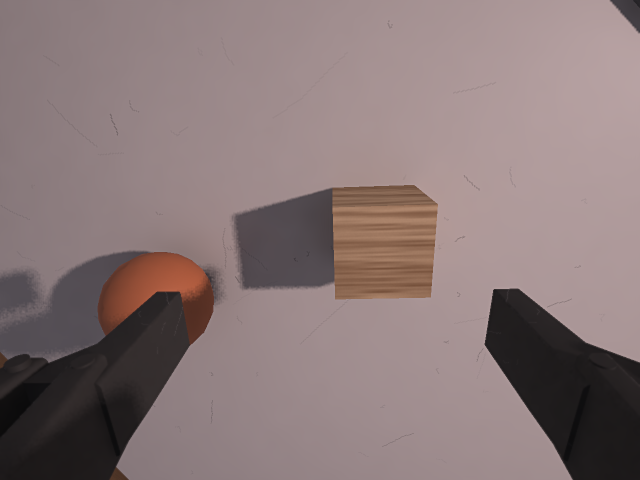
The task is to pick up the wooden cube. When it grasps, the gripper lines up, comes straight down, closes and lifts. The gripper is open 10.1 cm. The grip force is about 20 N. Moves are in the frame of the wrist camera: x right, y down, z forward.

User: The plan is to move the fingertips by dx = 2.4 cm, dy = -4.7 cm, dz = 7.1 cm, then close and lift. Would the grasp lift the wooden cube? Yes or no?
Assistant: Yes

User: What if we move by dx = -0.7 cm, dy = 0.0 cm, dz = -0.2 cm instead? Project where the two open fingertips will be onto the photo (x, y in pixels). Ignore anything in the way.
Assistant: (163, 320) and (471, 319)

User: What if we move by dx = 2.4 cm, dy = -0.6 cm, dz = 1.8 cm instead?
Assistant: (265, 294) and (528, 292)
